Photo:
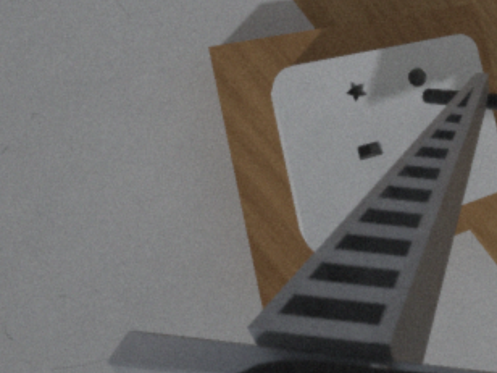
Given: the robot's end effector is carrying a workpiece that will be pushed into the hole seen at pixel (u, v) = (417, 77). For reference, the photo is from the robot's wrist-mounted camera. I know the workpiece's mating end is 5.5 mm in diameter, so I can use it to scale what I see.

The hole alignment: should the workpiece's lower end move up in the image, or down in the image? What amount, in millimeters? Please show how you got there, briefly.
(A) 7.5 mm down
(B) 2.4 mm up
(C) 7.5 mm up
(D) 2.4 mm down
Leading end at (426, 95), hole at (417, 77)
Gap along the axis ≈ 7.3 mm
Pushed straight in, it lands at (421, 97)
Its miss has a component of 20.2 px down in the image
Scale that way ≈ 2.69 px/mm
Offset = 20.2 / 2.69 = 7.5 mm
Answer: C

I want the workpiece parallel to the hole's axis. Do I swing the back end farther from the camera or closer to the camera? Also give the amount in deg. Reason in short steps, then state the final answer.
Leading end at (426, 95)
20 mm back along its center line: (469, 99)
If it were straight, that would be at (442, 90)
The difference has a component of 24.1 px farther from the camera
At about 2.92 px/mm, that's 24.1 / 2.92 = 8.3 mm
Its back end leans asin(8.3 / 20) = 25° that way, so its leading end points closer to the camera
Answer: 25° closer

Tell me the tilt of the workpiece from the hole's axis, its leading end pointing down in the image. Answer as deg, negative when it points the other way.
-19
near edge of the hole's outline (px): (409, 80)
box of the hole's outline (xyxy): [408, 68, 427, 86]
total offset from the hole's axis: 7.7 mm
